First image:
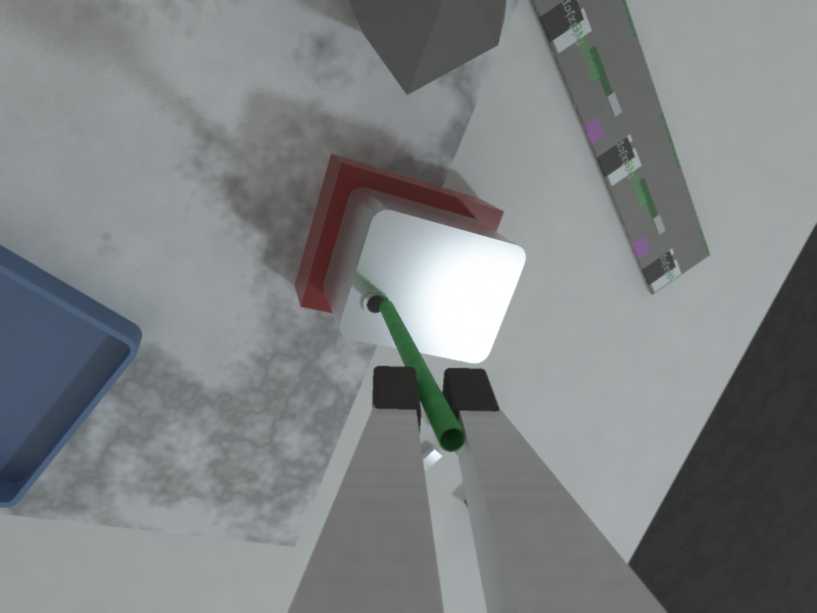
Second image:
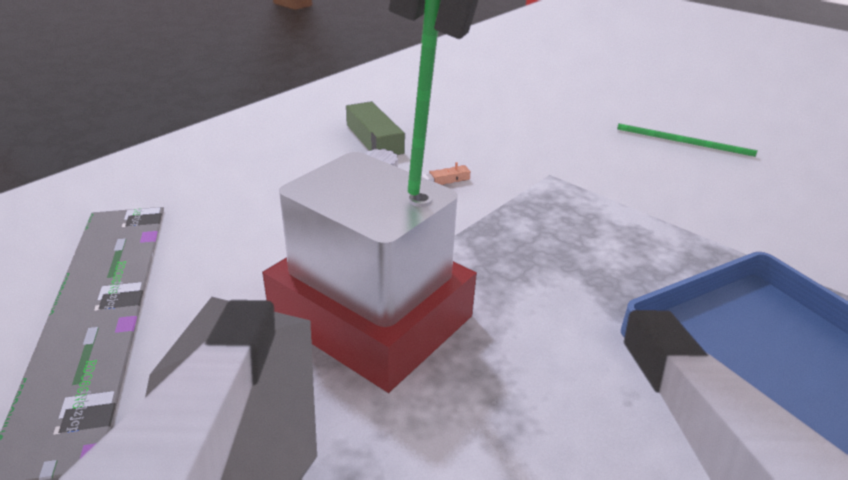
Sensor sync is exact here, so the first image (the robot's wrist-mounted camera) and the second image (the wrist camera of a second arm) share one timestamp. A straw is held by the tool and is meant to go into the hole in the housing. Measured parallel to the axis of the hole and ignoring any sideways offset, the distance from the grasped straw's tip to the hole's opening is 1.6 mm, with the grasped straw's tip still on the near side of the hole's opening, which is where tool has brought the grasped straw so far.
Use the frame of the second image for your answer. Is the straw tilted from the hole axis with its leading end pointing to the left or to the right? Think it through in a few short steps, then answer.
Leading end at (413, 191)
50 mm back along its center line: (425, 74)
If it were straight, that would be at (416, 64)
The difference has a component of 9.4 px to the right
At about 2.99 px/mm, that's 9.4 / 2.99 = 3.1 mm
Its back end leans asin(3.1 / 50) = 4° that way, so its leading end points to the left
Final answer: Left
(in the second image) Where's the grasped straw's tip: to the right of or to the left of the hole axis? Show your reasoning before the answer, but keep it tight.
Leading end at (413, 191), hole at (420, 197)
Gap along the axis ≈ 1.6 mm
Pushed straight in, it lands at (413, 194)
Its miss has a component of 7.3 px to the left
Scale that way ≈ 2.59 px/mm
Offset = 7.3 / 2.59 = 2.8 mm
Final answer: Left
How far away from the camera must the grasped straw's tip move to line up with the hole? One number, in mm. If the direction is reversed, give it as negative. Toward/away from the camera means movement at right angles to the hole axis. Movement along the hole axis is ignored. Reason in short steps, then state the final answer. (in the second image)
The second image: leading end at (413, 191), hole at (420, 197)
The first image: leading end at (386, 307), hole at (376, 304)
Let g be the gap along the axis, d the offset away from the second image's camera, and s the offset to the right in the second image
s ≈ -2.8 mm
In the second image it looks 2.3 mm out along the axis: 0.86 g + 0.52 d = 2.3
In the first image it looks 2.7 mm out along the axis: 0.43 g + 0.89 d - 0.14 s = 2.7
Solving: g = 1.6 mm, d = 1.8 mm
Final answer: -1.8
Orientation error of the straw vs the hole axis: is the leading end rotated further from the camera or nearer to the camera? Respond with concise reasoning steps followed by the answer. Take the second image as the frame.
If it were straight, the straw would be seen about 59° from end-on
It's seen about 50° from end-on
Its back end leans 59 - 50 = 9° nearer to the camera, so its leading end points further from the camera
Final answer: Further
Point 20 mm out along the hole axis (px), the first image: (390, 328)
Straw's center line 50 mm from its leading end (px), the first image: (411, 357)
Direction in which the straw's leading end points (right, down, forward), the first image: [-0.15, -0.25, 0.96]
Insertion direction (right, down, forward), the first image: [-0.26, -0.37, 0.89]
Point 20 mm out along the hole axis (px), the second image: (422, 150)
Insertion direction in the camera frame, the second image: [-0.03, 0.82, 0.57]
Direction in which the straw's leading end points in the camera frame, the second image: [-0.09, 0.71, 0.70]
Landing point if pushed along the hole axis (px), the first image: (385, 305)
